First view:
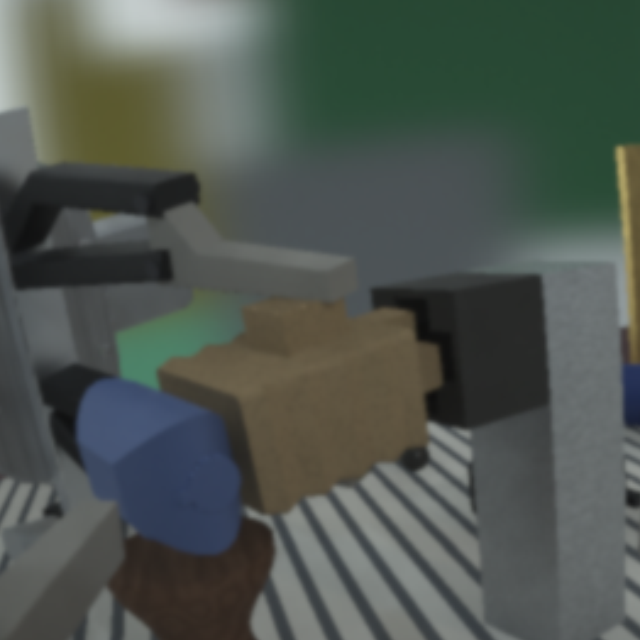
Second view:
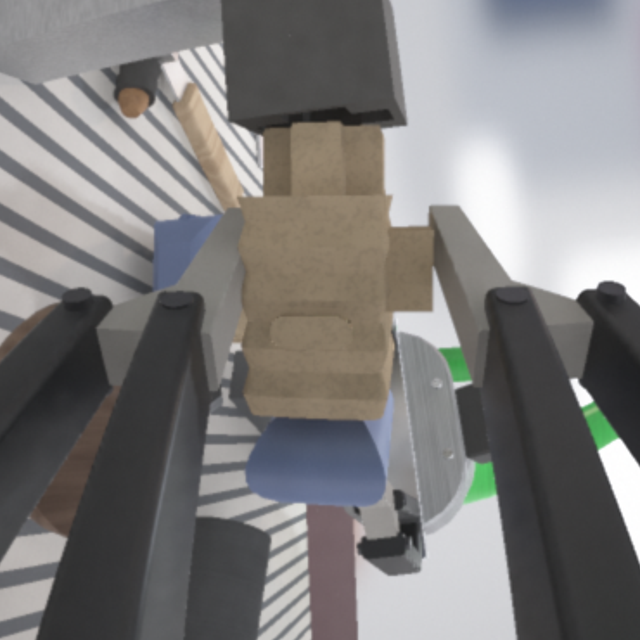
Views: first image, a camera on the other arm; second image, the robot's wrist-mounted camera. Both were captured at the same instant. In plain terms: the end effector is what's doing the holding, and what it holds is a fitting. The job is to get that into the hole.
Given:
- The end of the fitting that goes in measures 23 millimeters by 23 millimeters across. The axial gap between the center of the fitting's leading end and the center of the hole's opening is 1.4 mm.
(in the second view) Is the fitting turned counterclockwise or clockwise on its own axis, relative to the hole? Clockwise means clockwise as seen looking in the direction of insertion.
Clockwise

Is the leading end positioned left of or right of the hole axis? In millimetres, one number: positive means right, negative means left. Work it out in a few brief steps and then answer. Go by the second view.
Leading end at (324, 129), hole at (326, 123)
Gap along the axis ≈ 1.4 mm
Pushed straight in, it lands at (324, 122)
Its miss has a component of 2.4 px left
Scale that way ≈ 5.04 px/mm
Offset = 2.4 / 5.04 = 0.5 mm
=> -0.5

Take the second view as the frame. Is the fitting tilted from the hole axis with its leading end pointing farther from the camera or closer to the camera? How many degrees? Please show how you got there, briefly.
If it were straight, the fitting would be seen about 80° from end-on
It's seen about 84° from end-on
Its tail end leans 84 - 80 = 4° farther from the camera, so its leading end points closer to the camera
=> Closer, 4°

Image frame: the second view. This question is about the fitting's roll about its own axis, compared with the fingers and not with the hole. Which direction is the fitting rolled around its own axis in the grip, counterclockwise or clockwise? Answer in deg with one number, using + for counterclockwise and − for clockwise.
+6

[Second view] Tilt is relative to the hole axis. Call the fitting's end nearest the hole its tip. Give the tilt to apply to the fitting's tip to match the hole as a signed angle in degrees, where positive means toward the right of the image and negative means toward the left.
-5°

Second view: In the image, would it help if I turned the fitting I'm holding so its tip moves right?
No

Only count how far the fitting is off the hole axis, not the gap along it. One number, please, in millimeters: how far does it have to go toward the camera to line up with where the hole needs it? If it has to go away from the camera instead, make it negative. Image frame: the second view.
-1.4 mm

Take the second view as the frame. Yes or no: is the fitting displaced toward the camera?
Yes
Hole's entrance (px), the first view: (416, 355)
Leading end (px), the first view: (407, 357)
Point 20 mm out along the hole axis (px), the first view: (341, 374)
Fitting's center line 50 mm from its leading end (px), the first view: (214, 434)
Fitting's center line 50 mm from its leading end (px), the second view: (328, 378)
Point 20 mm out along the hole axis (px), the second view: (336, 223)
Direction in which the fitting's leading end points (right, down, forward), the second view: [-0.01, -1.00, 0.04]
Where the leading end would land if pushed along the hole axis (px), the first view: (412, 356)
